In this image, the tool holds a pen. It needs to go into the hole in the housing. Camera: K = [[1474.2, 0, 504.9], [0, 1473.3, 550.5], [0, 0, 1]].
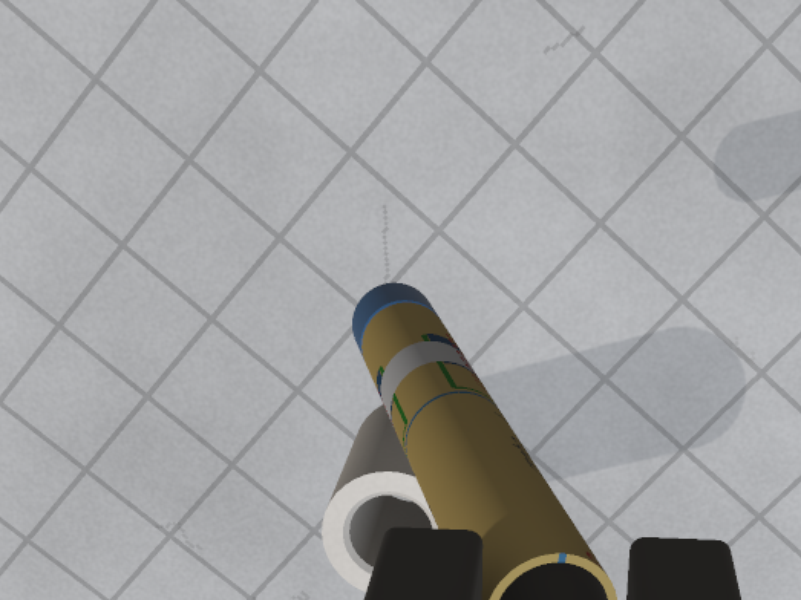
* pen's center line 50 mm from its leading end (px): [468, 461]
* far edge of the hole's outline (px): [377, 571]
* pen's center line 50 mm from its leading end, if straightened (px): [331, 462]
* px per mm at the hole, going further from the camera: 6.6
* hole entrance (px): [390, 536]
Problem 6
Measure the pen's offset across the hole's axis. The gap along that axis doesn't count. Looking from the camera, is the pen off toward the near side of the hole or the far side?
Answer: Near side
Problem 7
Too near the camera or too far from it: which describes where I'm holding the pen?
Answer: Too near the camera.
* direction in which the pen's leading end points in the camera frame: [-0.21, -0.41, 0.89]
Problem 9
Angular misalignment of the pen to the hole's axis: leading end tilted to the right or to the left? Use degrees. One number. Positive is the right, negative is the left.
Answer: -14
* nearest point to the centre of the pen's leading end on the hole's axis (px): [387, 545]
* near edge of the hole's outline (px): [403, 499]
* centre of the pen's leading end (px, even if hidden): [392, 321]
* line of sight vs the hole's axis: 25°
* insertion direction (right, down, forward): [0.05, -0.41, 0.91]
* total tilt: 15°
